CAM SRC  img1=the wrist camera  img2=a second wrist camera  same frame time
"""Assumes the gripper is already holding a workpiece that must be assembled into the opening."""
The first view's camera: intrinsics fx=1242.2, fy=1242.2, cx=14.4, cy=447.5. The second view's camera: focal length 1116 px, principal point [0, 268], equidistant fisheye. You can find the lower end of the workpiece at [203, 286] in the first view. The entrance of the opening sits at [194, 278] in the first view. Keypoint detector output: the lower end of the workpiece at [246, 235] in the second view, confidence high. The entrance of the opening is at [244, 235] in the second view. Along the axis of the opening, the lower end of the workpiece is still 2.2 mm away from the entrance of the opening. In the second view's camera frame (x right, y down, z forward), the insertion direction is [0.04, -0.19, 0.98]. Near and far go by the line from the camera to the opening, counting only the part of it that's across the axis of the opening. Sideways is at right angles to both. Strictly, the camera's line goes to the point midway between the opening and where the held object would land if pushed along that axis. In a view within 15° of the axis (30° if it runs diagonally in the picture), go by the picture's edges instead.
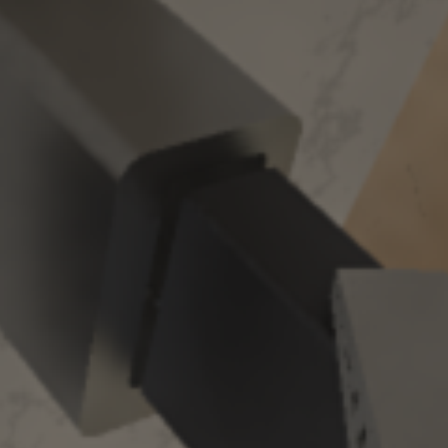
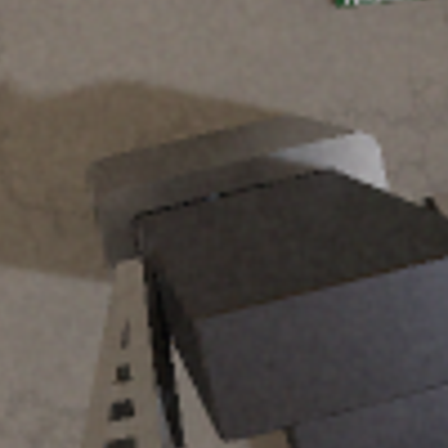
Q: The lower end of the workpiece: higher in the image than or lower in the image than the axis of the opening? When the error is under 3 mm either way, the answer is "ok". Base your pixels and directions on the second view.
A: ok

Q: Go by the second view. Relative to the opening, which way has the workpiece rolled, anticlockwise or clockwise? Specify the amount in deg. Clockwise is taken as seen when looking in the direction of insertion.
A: 0°

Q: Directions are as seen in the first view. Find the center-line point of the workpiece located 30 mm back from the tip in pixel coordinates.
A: [323, 414]

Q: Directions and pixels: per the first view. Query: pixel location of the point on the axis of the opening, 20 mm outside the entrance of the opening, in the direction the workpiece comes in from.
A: [271, 359]

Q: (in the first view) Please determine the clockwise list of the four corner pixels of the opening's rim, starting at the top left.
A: [168, 179], [270, 150], [214, 359], [126, 391]

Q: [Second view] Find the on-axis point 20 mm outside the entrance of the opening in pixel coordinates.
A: [265, 254]

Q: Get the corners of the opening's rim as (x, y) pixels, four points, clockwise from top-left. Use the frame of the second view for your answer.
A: [128, 215], [339, 165], [356, 254], [149, 305]

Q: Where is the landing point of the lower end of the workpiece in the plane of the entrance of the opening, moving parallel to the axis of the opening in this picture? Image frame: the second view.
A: [244, 233]

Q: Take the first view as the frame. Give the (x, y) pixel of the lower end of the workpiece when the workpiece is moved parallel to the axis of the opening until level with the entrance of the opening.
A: [195, 278]

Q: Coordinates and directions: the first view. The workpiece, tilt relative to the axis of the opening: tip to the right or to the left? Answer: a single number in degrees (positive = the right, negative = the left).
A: 1
